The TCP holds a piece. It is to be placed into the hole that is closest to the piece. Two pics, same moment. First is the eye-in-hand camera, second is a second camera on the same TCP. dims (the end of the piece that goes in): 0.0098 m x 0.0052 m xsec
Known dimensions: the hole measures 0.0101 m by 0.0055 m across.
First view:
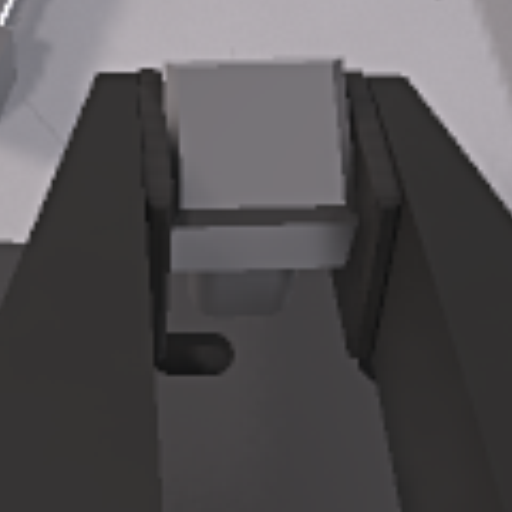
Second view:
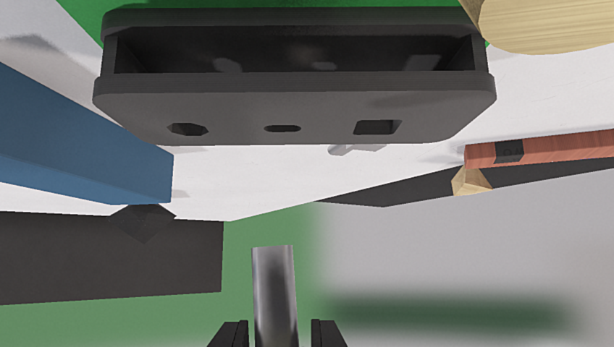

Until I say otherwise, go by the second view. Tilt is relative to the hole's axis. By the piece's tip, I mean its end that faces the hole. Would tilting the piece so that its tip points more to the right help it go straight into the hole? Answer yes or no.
yes

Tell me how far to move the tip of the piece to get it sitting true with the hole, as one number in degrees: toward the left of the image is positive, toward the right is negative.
-4°

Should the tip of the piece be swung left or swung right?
It should be swung right.

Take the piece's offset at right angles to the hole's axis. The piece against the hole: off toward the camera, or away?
toward the camera

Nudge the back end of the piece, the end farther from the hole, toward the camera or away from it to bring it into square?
Away from it

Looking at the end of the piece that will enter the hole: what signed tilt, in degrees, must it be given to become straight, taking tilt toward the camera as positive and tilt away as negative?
3°

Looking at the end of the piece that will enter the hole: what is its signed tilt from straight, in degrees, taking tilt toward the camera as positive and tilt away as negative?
-3°

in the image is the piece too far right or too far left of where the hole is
too far left

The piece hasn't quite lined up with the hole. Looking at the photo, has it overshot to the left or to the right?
It has overshot to the left.

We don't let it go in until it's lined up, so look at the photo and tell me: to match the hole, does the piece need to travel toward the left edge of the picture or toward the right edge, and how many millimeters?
Toward the right edge, 2.5 mm
